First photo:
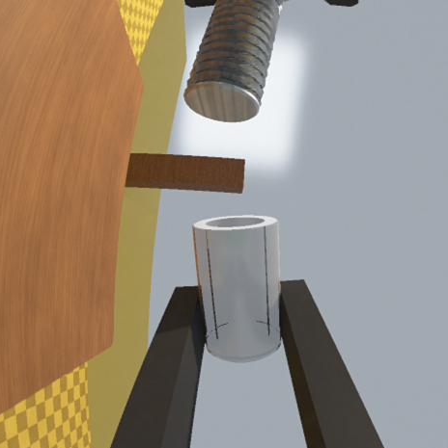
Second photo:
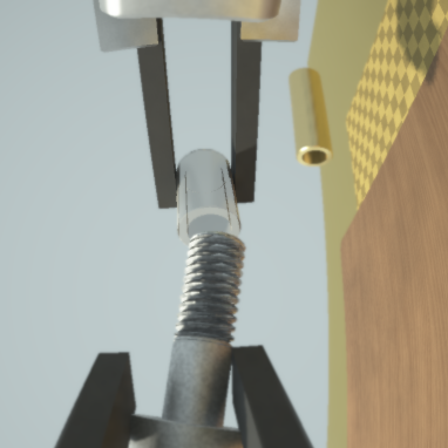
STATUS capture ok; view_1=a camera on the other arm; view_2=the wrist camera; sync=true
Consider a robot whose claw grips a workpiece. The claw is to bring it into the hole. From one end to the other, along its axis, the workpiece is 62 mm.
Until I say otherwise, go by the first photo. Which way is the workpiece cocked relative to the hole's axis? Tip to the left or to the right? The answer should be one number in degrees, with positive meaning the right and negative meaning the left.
-13

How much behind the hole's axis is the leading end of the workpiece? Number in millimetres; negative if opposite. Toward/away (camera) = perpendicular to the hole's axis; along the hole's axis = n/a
-21.8

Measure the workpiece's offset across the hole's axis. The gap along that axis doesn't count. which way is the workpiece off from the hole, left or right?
left

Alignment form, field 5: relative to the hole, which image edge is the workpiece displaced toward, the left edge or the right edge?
Left edge

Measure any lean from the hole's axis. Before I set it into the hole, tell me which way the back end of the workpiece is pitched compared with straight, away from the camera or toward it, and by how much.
Away from the camera by 17°

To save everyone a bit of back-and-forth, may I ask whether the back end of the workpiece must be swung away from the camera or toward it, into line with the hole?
Toward
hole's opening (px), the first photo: (235, 221)
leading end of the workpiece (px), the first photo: (220, 106)
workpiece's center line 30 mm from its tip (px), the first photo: (248, 6)
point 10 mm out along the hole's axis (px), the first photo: (233, 185)
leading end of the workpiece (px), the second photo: (218, 243)
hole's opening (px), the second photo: (209, 230)
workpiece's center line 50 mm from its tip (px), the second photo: (191, 427)
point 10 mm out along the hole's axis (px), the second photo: (211, 250)
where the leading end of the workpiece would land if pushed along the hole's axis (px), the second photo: (211, 183)
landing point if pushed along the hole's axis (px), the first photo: (226, 239)

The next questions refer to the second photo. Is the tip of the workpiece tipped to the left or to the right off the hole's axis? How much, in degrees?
right, 13°

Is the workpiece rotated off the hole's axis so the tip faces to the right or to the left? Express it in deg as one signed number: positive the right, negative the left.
13
